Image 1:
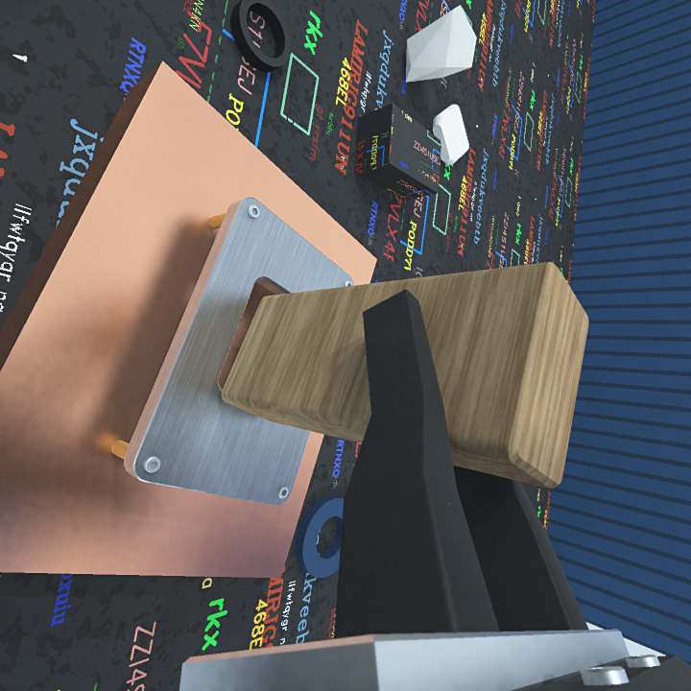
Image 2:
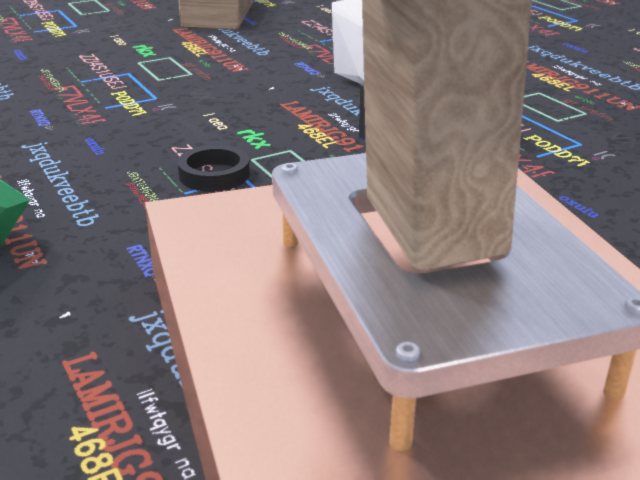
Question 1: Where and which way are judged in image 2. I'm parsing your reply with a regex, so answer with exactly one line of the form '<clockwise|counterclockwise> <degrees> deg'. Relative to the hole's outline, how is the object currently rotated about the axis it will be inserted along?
clockwise 3.2 deg

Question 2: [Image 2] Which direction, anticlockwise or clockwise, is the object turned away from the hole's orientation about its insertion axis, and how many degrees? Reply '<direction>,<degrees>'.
clockwise,3.2

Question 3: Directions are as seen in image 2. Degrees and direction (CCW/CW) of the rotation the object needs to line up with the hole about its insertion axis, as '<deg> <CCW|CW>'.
3.2 CCW

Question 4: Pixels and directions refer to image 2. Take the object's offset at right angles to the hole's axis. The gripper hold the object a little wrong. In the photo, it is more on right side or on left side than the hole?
Right side

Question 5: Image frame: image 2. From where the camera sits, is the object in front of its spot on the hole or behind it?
in front

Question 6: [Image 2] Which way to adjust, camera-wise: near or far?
Far.

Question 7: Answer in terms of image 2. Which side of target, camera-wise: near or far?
Near.

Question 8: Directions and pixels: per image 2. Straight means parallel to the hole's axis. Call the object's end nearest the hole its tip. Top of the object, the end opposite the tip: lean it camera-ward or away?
Away

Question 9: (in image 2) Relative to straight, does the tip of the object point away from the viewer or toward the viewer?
away

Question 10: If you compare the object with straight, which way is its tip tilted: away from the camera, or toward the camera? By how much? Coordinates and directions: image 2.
Away from the camera, 1.6 degrees

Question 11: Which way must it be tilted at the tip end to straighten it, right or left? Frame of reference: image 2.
left
